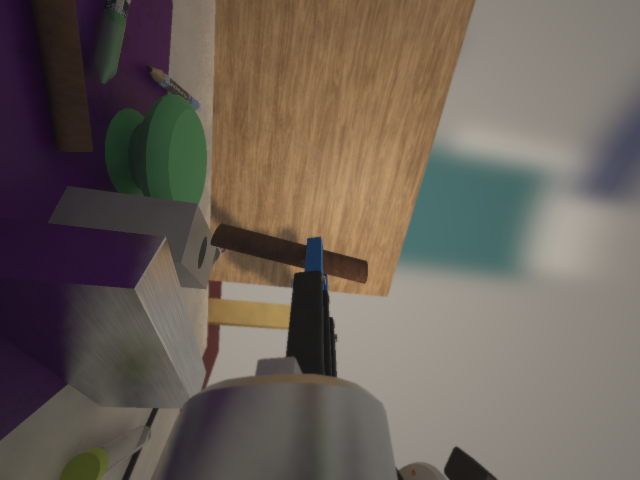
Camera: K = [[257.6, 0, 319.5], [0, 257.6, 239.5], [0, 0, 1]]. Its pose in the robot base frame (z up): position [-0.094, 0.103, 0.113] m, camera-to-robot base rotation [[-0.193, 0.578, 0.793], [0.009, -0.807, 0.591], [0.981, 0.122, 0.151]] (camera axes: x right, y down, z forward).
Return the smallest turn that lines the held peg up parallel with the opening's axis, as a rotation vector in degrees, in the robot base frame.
[-8, -2, 0]
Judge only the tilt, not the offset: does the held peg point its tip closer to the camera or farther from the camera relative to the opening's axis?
farther
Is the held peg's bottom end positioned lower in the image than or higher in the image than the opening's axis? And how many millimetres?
13 mm higher
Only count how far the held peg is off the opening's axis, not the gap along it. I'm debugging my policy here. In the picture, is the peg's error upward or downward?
Upward
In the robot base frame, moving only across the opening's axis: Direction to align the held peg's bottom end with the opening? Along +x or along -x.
+x
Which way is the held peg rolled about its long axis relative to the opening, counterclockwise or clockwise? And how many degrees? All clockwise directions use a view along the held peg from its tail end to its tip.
25° clockwise
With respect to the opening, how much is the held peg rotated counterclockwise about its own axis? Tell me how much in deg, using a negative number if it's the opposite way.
-25
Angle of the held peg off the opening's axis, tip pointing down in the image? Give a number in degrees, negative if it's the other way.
-8
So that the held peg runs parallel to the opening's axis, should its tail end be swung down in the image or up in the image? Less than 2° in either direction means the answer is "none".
up
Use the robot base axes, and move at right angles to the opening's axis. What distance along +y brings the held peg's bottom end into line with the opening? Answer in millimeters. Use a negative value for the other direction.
-9
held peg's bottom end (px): x=216, y=234
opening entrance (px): x=202, y=252
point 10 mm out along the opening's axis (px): x=218, y=254
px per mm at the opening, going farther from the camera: 0.5
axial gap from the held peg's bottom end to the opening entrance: 8 mm
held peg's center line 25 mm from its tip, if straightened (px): x=256, y=238
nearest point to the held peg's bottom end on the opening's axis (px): x=214, y=253
